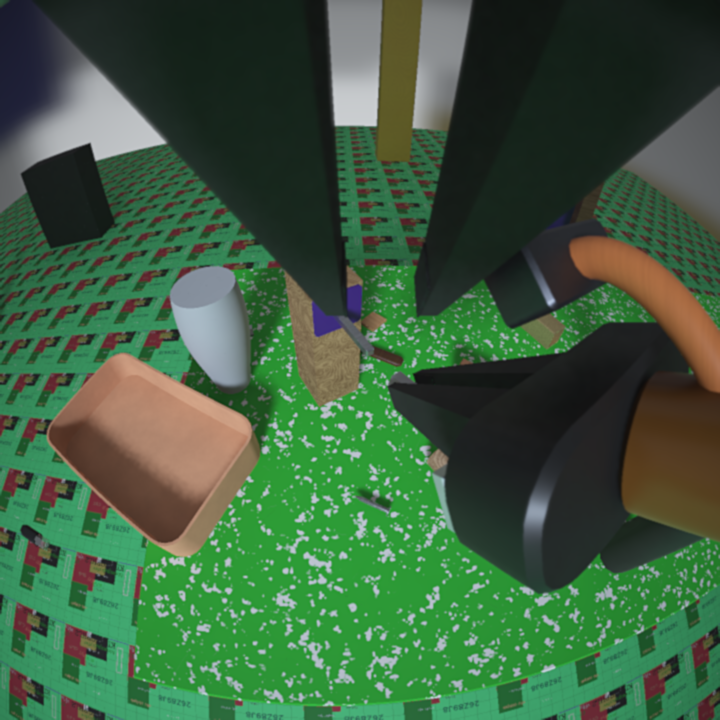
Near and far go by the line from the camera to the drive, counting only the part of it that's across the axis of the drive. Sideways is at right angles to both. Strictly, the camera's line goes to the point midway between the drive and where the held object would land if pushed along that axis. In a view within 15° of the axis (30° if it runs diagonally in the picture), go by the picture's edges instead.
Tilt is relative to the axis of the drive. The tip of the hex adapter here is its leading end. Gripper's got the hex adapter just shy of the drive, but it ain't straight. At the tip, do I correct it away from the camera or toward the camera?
Toward
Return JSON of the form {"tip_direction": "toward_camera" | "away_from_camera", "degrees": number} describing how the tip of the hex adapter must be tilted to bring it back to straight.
{"tip_direction": "toward_camera", "degrees": 6}
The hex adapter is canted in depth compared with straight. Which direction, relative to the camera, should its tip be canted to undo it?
Toward the camera
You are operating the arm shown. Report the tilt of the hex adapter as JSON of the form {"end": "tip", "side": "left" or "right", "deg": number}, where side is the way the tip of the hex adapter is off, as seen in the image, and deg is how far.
{"end": "tip", "side": "left", "deg": 9}
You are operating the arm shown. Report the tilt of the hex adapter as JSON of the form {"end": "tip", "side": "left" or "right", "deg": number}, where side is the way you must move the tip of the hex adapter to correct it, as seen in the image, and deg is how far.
{"end": "tip", "side": "right", "deg": 9}
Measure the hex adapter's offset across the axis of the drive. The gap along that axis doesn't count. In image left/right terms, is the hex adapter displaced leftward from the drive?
No
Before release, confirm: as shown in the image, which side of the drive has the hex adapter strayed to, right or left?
Right
